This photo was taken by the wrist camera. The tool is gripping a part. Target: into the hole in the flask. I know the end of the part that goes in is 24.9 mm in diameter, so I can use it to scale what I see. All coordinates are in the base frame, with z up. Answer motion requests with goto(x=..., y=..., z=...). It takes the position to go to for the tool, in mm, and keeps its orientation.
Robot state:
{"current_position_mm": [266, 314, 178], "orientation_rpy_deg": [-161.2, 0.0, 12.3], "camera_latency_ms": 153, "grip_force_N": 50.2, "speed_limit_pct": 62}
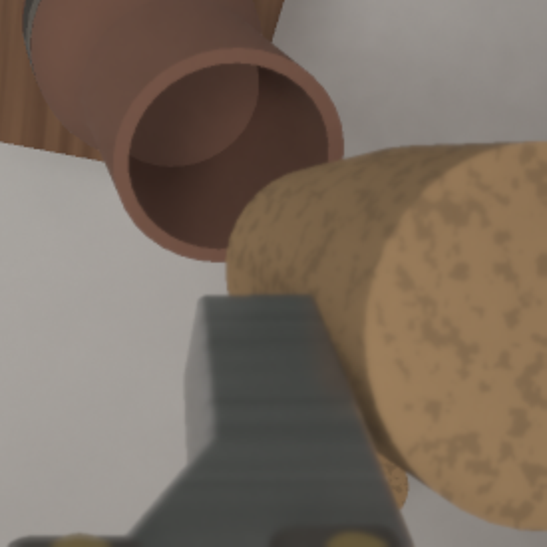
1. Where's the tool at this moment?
[266, 314, 178]
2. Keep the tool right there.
goto(x=266, y=314, z=178)
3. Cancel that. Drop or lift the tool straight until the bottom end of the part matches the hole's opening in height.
goto(x=266, y=314, z=145)
